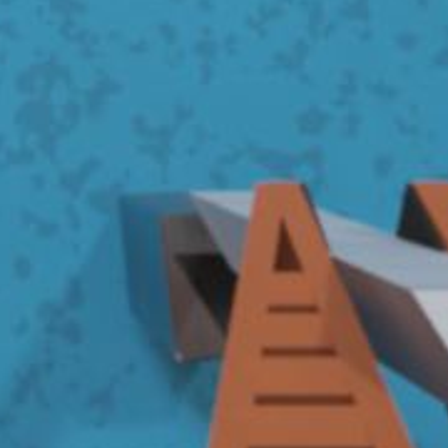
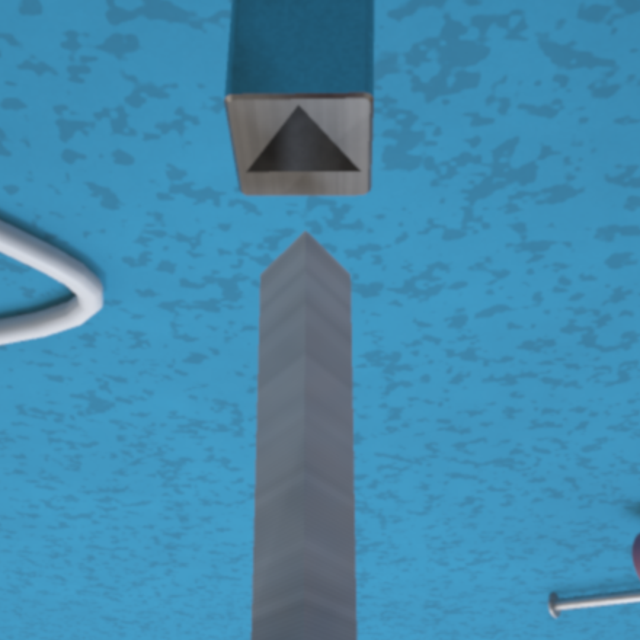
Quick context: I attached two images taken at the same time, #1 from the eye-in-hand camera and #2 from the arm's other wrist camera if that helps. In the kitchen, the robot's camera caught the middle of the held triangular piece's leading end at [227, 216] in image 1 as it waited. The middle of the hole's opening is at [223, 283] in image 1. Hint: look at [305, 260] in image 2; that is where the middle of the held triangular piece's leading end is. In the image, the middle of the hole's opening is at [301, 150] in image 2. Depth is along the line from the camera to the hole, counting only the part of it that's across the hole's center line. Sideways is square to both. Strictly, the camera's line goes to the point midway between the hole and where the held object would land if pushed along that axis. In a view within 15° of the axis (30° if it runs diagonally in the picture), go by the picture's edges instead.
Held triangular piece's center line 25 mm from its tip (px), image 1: [282, 242]
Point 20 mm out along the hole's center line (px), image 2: [295, 310]
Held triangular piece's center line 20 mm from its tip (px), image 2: [304, 420]
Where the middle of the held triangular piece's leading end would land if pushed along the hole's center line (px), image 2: [307, 198]
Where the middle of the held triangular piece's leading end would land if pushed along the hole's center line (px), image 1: [211, 210]
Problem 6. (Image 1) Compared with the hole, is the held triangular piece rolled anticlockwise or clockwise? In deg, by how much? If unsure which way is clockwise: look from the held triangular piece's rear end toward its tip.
2 deg clockwise
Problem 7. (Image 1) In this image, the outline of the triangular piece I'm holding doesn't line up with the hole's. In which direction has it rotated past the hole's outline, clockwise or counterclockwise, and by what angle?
Clockwise, 2°.
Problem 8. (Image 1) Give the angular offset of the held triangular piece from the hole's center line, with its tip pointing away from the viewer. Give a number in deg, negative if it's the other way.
1
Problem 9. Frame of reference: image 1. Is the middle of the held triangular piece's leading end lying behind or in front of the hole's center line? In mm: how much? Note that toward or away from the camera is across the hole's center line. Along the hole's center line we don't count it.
4 mm in front
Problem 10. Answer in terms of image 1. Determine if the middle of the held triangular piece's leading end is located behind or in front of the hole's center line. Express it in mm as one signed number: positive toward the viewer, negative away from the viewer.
4
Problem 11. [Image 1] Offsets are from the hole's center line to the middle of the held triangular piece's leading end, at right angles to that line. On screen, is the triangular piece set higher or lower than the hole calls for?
higher
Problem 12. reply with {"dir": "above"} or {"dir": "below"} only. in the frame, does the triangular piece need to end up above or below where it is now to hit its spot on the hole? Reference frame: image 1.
{"dir": "below"}
